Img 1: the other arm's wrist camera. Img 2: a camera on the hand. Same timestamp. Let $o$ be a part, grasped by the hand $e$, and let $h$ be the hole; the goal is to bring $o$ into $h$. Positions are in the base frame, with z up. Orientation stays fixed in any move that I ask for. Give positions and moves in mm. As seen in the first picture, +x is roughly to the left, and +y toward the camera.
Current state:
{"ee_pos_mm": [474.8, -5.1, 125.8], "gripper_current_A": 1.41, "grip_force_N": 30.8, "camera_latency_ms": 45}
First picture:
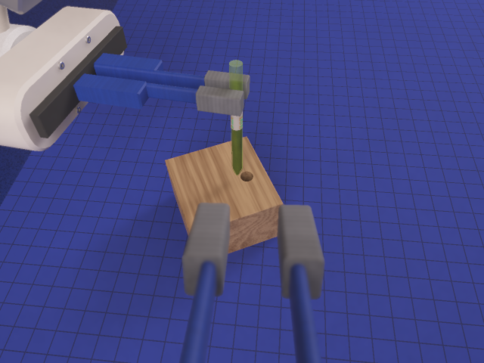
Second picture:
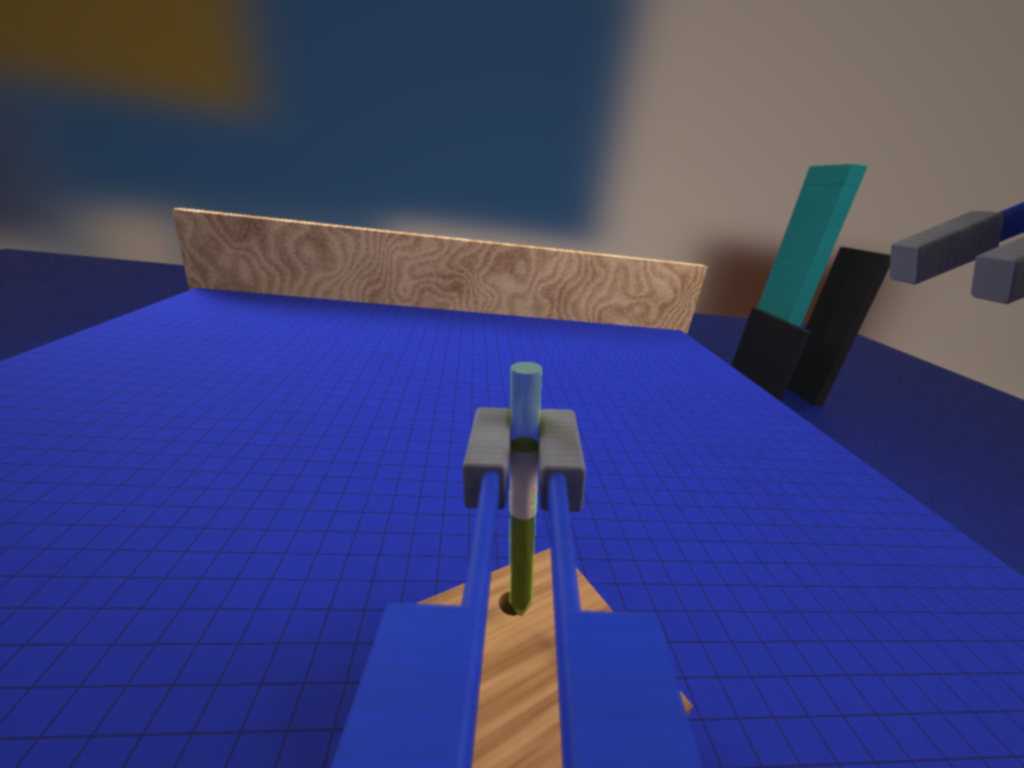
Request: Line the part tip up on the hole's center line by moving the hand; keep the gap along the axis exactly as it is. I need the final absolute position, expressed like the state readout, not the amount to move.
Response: [467.5, -5.9, 125.8]
